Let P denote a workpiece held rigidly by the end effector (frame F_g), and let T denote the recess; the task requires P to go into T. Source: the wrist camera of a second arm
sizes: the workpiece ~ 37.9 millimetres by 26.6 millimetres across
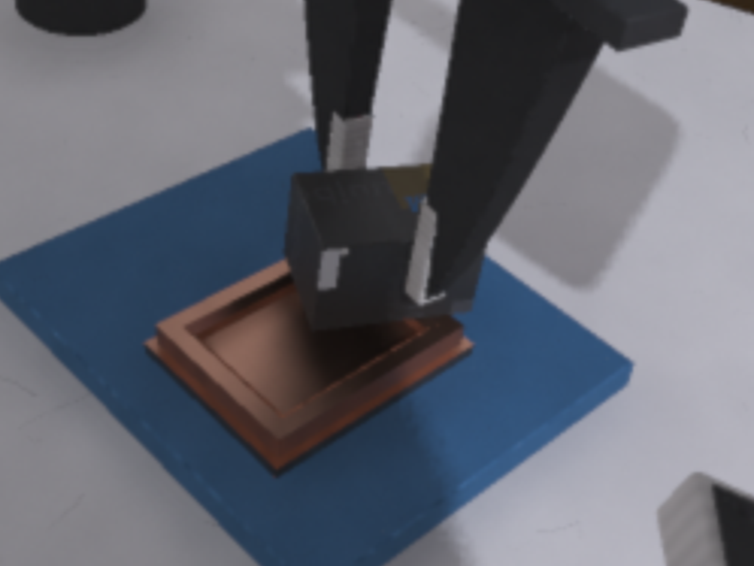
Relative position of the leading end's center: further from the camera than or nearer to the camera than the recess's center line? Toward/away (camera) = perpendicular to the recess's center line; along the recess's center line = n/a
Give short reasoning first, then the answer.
Leading end at (376, 283), recess at (313, 325)
Gap along the axis ≈ 1.3 mm
Pushed straight in, it lands at (375, 287)
Its miss has a component of 41.7 px further from the camera
Scale that way ≈ 2.97 px/mm
Offset = 41.7 / 2.97 = 14.0 mm
Answer: further
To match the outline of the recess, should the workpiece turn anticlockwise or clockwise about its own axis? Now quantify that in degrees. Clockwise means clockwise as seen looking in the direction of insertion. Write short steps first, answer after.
Across its leading end, its midline runs from (299, 292) to (449, 275)
Matched to the recess, that would run from (315, 314) to (432, 255)
So it's rolled about 25° clockwise
Answer: 25° anticlockwise
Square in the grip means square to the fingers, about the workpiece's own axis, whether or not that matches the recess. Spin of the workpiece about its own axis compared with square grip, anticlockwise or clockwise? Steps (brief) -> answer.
Across its leading end, its midline runs from (299, 292) to (449, 275)
Square in the fingers, that would run from (308, 307) to (439, 261)
So it's rolled about 17° clockwise
Answer: clockwise
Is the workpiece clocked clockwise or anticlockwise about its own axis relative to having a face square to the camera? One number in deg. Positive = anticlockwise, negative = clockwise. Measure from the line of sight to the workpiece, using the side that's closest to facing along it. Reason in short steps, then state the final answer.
Across its leading end, its midline runs from (299, 292) to (449, 275)
Square to the camera, that would run from (297, 270) to (454, 297)
So it's rolled about 24° anticlockwise
Answer: 24
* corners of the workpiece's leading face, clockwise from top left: (285, 255), (432, 241), (467, 312), (313, 330)
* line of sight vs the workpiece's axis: 49°
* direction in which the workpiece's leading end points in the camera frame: [-0.17, 0.74, 0.65]
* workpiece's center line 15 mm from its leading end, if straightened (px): (381, 234)
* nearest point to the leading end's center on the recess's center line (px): (313, 320)
